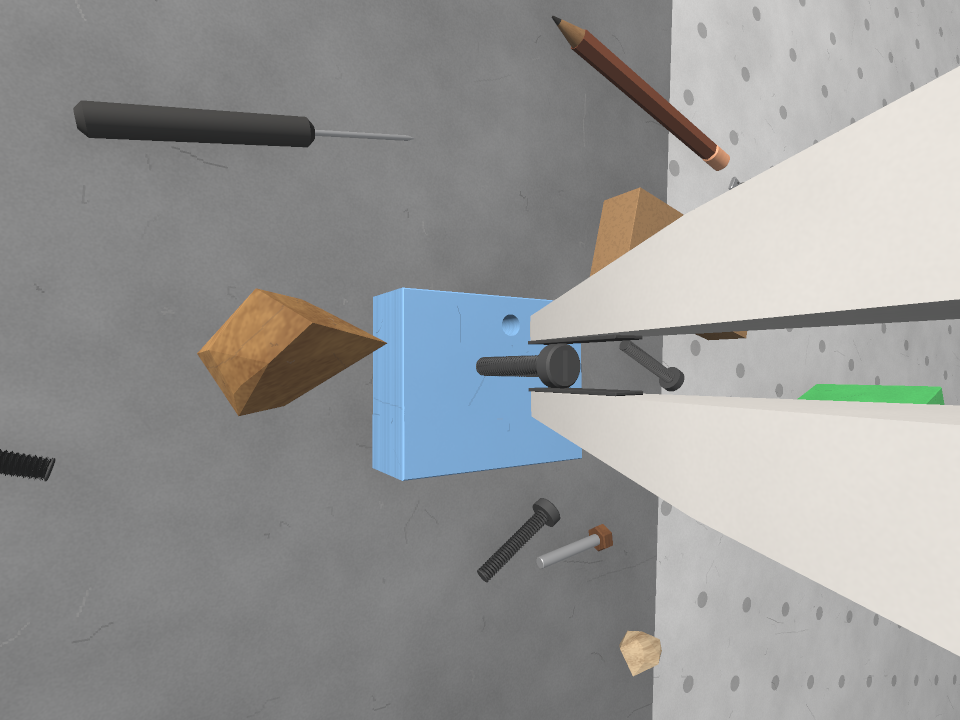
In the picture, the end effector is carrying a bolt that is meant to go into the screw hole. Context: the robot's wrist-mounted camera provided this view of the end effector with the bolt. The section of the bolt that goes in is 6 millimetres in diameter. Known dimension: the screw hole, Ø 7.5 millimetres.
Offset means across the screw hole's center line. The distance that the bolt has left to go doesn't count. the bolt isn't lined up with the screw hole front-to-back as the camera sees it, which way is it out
forward, toward the camera
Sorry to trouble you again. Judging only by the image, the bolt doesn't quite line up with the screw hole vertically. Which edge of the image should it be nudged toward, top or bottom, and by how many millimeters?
Top, 12.8 mm
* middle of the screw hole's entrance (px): (510, 325)
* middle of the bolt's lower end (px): (483, 366)
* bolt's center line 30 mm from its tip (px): (543, 366)
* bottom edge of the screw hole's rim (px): (511, 336)
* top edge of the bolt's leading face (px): (482, 357)
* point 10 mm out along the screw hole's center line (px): (528, 323)
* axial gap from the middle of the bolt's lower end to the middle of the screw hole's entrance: 7.7 mm
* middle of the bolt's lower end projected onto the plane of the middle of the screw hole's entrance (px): (470, 366)
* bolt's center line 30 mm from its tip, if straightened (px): (543, 365)
